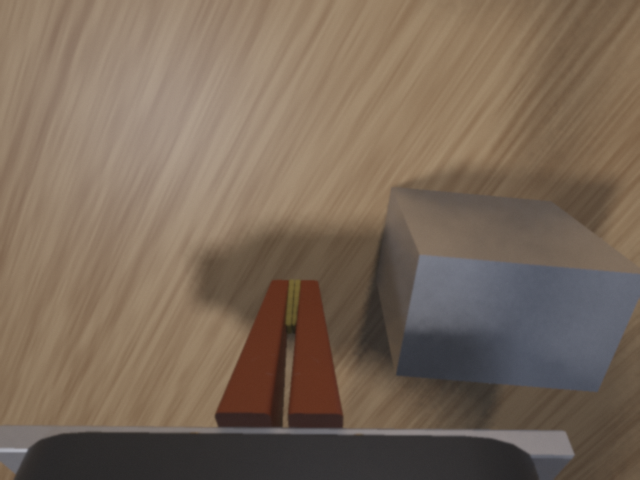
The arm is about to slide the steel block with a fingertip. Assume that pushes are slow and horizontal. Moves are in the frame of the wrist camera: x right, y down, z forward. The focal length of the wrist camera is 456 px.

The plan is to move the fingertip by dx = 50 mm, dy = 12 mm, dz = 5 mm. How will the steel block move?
It slides, and turns counterclockwise by about 40° (seen from above).

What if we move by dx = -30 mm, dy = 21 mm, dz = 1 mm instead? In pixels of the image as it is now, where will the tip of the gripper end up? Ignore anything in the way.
(202, 347)

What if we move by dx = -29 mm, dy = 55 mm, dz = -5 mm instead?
(201, 460)

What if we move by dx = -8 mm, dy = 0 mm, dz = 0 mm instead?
(271, 283)

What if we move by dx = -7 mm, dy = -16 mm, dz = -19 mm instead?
(267, 235)
